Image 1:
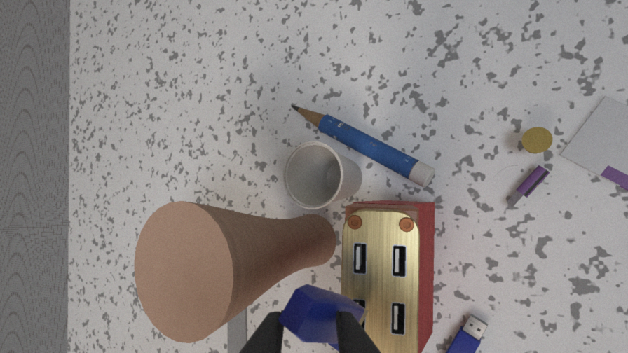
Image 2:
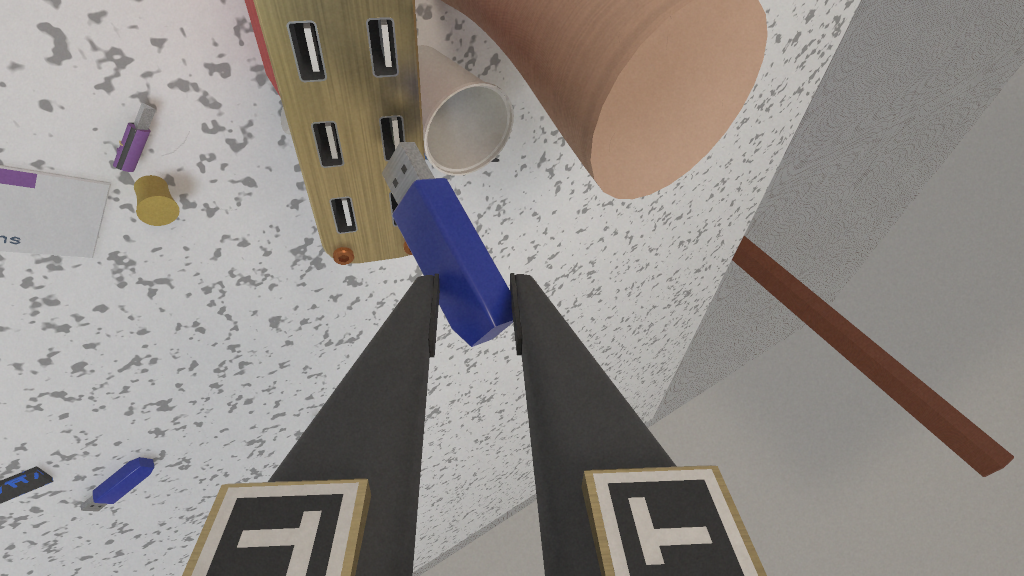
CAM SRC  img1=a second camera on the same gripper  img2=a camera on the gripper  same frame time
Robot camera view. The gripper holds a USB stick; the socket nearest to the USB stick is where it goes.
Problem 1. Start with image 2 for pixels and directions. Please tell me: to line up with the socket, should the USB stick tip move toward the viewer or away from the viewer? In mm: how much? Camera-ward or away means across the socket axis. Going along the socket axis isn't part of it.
0.0 mm
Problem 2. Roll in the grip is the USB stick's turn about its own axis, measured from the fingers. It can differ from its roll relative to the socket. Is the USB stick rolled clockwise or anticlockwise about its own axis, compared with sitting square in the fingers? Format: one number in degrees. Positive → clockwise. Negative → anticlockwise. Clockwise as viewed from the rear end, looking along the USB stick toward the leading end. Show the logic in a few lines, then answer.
Across its leading end, its midline runs from (389, 157) to (404, 157)
Square in the fingers, that would run from (389, 161) to (405, 153)
So it's rolled about 34° clockwise
So: 34
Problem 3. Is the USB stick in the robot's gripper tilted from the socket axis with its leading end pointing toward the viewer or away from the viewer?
toward
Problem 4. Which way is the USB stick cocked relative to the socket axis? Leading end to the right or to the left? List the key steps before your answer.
Leading end at (397, 157)
50 mm back along its center line: (491, 329)
If it were straight, that would be at (431, 311)
The difference has a component of 59.3 px to the right
At about 4.75 px/mm, that's 59.3 / 4.75 = 12.5 mm
Its rear end leans asin(12.5 / 50) = 14° that way, so its leading end points to the left
So: left
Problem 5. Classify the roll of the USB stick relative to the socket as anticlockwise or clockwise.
clockwise
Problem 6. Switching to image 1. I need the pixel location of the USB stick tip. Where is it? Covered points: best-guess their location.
(357, 321)
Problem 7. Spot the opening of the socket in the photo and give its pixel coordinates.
(358, 314)
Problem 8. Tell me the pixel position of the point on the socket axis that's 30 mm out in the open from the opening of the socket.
(351, 343)
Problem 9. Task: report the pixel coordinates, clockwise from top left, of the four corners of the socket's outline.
(352, 299), (365, 300), (364, 330), (352, 329)
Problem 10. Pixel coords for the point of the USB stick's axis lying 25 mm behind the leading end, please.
(332, 317)
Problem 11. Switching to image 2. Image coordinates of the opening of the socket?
(393, 139)
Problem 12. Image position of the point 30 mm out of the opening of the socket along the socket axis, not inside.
(410, 215)
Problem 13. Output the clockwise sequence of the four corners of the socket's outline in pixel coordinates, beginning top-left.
(380, 118), (401, 116), (405, 158), (385, 160)
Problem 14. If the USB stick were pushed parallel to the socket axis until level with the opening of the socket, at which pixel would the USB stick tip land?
(393, 139)
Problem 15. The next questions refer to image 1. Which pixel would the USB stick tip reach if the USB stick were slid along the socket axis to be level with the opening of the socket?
(358, 314)
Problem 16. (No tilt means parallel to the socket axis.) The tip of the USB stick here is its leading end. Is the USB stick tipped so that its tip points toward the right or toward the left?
Its tip points toward the right.
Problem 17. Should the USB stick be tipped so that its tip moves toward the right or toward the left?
Its tip should move toward the left.
